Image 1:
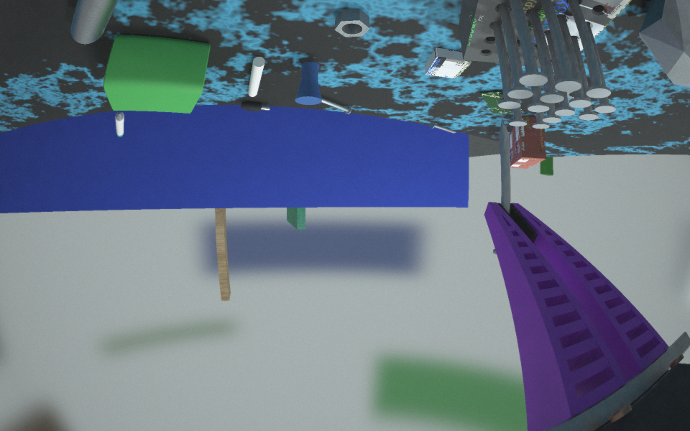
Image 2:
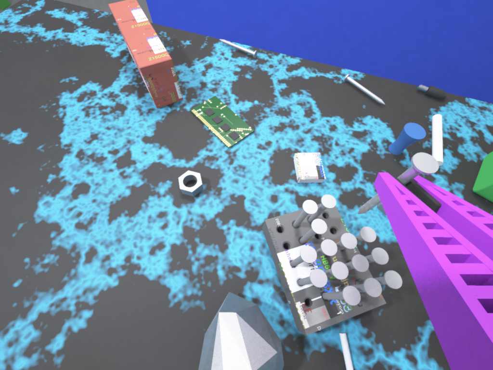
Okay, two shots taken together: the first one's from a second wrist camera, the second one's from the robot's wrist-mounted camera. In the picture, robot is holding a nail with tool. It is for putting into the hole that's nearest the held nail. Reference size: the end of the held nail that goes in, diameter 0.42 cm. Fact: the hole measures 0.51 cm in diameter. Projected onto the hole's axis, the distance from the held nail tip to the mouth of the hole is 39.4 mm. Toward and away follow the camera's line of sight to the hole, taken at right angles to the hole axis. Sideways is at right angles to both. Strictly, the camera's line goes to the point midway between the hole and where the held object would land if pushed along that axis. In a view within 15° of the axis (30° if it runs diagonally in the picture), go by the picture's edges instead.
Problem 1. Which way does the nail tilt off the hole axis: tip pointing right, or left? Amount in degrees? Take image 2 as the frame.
right, 2 degrees

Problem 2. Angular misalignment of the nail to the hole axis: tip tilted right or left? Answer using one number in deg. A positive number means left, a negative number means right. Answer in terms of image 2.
-2

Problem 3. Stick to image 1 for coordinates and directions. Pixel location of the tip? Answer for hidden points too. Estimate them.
[502, 119]

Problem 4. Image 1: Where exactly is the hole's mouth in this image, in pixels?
[491, 40]

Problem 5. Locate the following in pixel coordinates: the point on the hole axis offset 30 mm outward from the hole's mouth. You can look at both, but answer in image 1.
[499, 98]

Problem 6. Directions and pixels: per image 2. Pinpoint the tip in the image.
[358, 213]

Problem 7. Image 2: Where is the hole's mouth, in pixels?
[333, 230]

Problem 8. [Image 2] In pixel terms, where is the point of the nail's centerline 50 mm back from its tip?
[413, 171]

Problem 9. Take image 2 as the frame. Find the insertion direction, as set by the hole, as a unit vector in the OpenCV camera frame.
[-0.03, 0.45, 0.89]

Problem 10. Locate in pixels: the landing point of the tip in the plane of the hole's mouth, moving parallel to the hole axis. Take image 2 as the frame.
[333, 231]

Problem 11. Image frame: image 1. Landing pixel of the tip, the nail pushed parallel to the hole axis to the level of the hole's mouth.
[492, 40]
